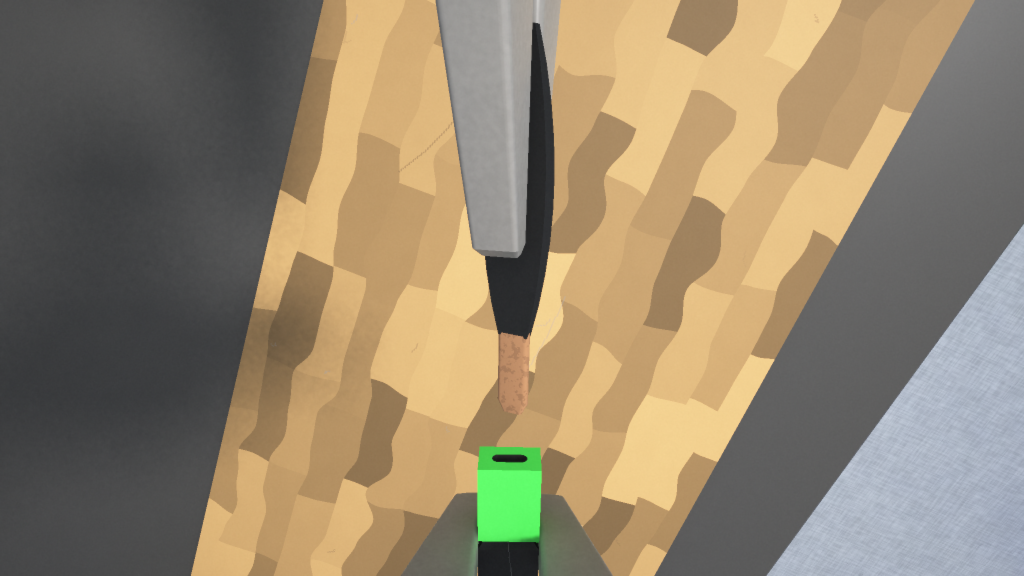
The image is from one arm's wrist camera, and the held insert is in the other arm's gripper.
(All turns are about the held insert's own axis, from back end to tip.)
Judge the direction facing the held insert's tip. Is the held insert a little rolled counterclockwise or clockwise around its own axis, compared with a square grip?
Counterclockwise
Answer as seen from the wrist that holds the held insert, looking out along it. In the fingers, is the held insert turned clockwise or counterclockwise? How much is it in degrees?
11.7 degrees clockwise
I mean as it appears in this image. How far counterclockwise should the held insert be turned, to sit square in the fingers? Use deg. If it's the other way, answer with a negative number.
+11.7
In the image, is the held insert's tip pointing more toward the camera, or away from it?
Away
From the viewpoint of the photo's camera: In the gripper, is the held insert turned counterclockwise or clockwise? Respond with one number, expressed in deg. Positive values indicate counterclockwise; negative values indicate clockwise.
-11.7
